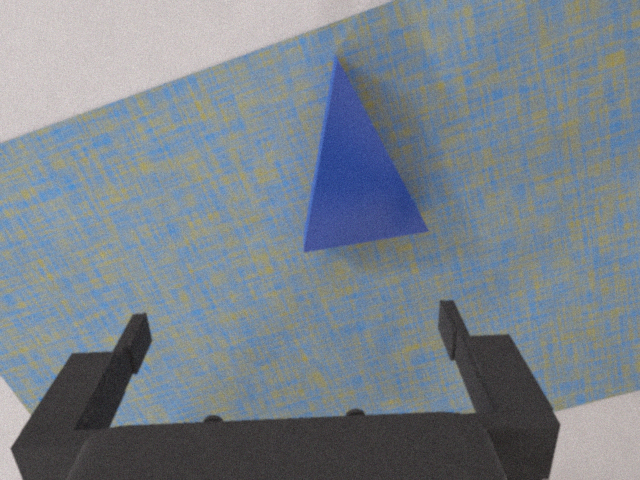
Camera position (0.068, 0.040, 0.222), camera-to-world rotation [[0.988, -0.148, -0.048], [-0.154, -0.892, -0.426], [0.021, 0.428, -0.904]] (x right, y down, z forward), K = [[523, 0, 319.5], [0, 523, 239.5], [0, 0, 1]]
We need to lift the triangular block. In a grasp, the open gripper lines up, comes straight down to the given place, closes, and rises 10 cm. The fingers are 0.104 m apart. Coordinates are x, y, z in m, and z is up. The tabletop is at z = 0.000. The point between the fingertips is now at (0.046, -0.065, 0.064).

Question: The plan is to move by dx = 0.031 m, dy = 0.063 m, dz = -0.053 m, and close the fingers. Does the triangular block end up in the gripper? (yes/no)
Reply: yes

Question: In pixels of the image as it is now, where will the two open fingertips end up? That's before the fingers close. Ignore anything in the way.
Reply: (215, 106) and (477, 95)

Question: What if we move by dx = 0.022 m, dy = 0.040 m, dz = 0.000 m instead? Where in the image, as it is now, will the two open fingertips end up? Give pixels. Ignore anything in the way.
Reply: (179, 217) and (498, 203)

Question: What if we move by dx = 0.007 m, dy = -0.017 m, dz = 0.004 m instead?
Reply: (178, 367) and (461, 355)

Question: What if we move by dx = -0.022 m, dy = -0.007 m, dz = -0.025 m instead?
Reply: (119, 311) and (372, 301)

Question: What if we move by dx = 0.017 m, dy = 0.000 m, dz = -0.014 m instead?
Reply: (202, 298) and (473, 287)

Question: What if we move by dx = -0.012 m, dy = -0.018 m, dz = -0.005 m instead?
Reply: (135, 362) and (406, 350)

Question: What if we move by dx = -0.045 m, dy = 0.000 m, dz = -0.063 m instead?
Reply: (93, 263) and (313, 253)

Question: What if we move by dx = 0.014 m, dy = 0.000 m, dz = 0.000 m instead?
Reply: (187, 322) and (476, 309)

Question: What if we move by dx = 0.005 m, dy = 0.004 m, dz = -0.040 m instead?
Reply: (182, 263) and (427, 252)
